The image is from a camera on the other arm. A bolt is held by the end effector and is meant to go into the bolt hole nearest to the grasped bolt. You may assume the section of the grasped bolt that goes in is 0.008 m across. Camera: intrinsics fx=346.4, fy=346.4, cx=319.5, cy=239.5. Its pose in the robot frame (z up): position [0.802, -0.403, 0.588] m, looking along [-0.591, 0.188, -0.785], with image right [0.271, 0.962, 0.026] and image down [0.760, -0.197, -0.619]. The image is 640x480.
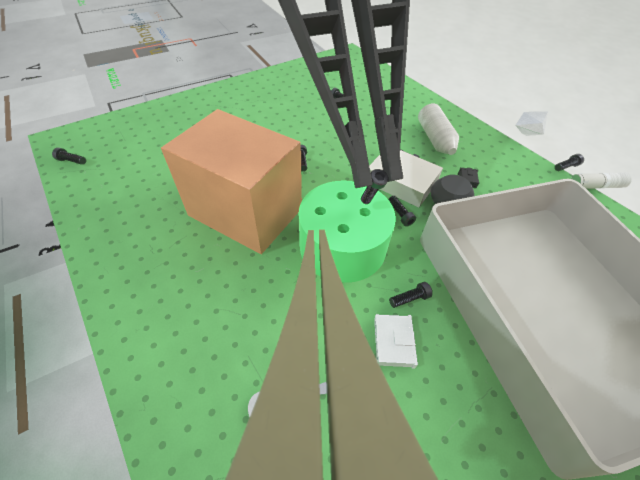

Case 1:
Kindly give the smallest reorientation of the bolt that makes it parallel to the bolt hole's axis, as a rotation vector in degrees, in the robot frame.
[4, -17, 0]
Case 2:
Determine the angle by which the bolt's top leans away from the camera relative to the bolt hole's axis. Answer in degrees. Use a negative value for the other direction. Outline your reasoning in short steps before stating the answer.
Leading end at (365, 199)
30 mm back along its center line: (379, 176)
If it were straight, that would be at (371, 166)
The difference has a component of 6.6 px toward the camera
At about 1.02 px/mm, that's 6.6 / 1.02 = 6.5 mm
Its top leans asin(6.5 / 30) = 13° that way, so its leading end points away from the camera
Answer: -13
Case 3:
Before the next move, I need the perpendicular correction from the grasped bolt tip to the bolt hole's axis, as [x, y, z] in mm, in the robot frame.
[2.1, 0.0, 0.0]
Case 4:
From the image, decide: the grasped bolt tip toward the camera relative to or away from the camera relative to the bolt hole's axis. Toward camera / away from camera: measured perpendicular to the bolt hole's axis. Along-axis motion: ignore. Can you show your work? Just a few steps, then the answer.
Leading end at (365, 199), bolt hole at (364, 212)
Gap along the axis ≈ 10.5 mm
Pushed straight in, it lands at (363, 210)
Its miss has a component of 1.8 px away from the camera
Scale that way ≈ 0.99 px/mm
Offset = 1.8 / 0.99 = 1.8 mm
Answer: Away
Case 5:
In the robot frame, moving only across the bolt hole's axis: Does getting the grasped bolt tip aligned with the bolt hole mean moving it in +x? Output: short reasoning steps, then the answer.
Move right ≈ 1.0 mm, along [0.47, 0.88, 0.00]
Move away from the camera ≈ -1.8 mm, along [-0.88, 0.47, 0.00]
x: 1.0 × 0.47 + -1.8 × -0.88 = 2.1 mm
Answer: Yes
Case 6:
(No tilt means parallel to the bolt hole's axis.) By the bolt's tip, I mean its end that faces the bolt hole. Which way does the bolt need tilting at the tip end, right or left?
Right
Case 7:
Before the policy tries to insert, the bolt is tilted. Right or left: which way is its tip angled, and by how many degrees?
Left, 12 degrees
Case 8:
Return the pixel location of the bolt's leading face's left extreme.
(360, 198)
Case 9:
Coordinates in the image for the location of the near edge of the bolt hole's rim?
(364, 216)
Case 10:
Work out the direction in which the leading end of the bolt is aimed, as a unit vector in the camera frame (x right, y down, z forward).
[-0.17, 0.39, 0.90]
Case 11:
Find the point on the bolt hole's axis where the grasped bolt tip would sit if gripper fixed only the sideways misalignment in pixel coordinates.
(366, 201)
